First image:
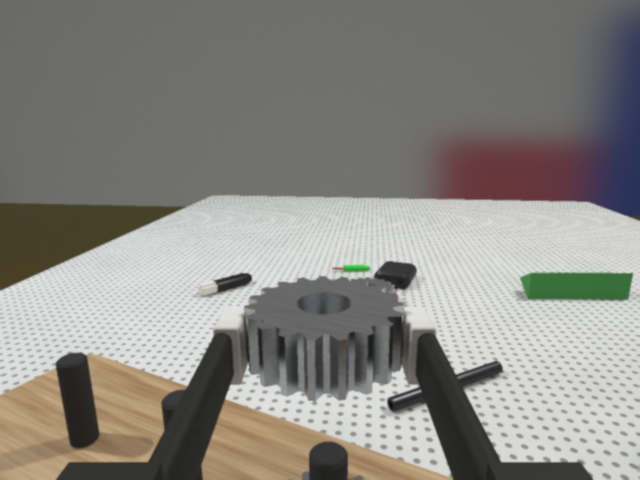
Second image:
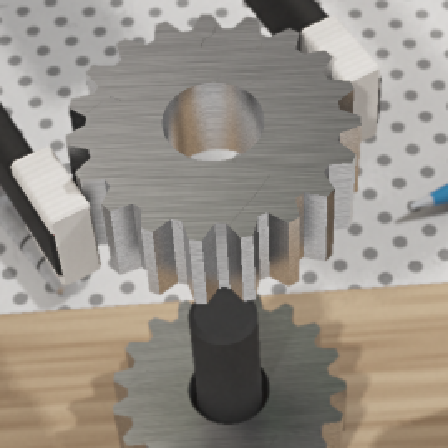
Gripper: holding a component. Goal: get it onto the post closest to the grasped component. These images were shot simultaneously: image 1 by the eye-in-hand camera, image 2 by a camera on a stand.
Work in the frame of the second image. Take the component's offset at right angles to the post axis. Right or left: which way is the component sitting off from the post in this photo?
right
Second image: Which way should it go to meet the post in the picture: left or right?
Left
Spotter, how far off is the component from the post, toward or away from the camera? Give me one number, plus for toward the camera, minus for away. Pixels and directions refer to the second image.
-1.2 mm
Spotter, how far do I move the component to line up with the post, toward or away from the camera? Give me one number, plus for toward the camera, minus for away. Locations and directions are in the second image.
+1.2 mm
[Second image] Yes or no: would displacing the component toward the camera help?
Yes
